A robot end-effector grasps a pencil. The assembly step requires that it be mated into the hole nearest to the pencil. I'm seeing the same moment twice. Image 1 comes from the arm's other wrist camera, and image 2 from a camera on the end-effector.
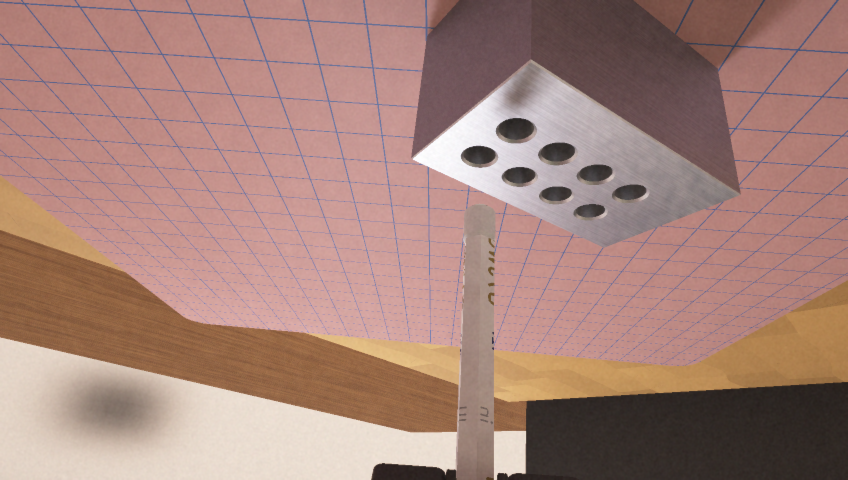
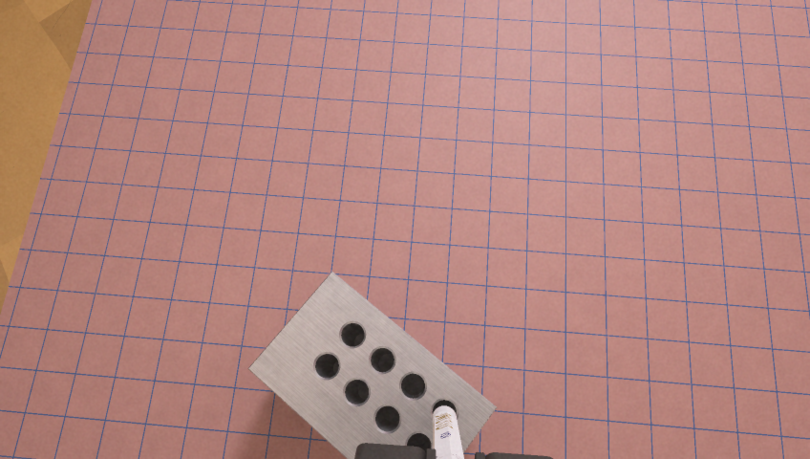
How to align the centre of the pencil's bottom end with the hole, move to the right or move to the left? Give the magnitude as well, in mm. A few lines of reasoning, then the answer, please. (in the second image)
Leading end at [444, 417], hole at [444, 412]
Gap along the axis ≈ 15.5 mm
Pushed straight in, it lands at [441, 414]
Its miss has a component of 2.8 px to the left
Scale that way ≈ 3.06 px/mm
Offset = 2.8 / 3.06 = 0.9 mm
Answer: 0.9 mm right
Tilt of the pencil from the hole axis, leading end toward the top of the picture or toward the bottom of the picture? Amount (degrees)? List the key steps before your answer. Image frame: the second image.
Leading end at [444, 417]
30 mm back along its center line: [446, 445]
If it were straight, that would be at [450, 426]
The difference has a component of 19.2 px toward the bottom of the picture
At about 4.43 px/mm, that's 19.2 / 4.43 = 4.3 mm
Its back end leans asin(4.3 / 30) = 8° that way, so its leading end points toward the top of the picture
Answer: 8° up
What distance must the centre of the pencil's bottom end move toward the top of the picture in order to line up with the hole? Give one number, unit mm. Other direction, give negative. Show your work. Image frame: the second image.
Leading end at [444, 417], hole at [444, 412]
Gap along the axis ≈ 15.5 mm
Pushed straight in, it lands at [441, 414]
Its miss has a component of 1.6 px toward the bottom of the picture
Scale that way ≈ 3.23 px/mm
Offset = 1.6 / 3.23 = 0.5 mm
Answer: 0.5
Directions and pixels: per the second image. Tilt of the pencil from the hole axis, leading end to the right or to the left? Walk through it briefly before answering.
Leading end at [444, 417]
30 mm back along its center line: [446, 445]
If it were straight, that would be at [450, 426]
The difference has a component of 4.3 px to the left
At about 4.15 px/mm, that's 4.3 / 4.15 = 1.0 mm
Its back end leans asin(1.0 / 30) = 2° that way, so its leading end points to the right
Answer: right
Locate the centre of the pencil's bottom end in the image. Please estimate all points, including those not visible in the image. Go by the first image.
[479, 210]
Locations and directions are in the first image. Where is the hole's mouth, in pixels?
[479, 157]
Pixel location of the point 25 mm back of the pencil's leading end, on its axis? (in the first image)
[477, 306]
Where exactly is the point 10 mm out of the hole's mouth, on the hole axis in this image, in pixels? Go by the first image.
[477, 191]
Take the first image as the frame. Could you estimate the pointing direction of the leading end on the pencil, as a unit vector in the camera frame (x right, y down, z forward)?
[0.07, -0.82, 0.56]
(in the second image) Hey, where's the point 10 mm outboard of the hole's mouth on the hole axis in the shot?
[446, 414]
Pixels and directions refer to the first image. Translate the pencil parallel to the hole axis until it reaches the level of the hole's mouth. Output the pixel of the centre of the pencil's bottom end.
[483, 155]
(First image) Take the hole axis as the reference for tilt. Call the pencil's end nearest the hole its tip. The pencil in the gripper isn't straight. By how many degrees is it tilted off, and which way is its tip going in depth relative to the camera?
8°, tip away from the camera
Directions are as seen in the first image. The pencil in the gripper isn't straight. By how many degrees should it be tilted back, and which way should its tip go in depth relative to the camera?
8°, tip toward the camera
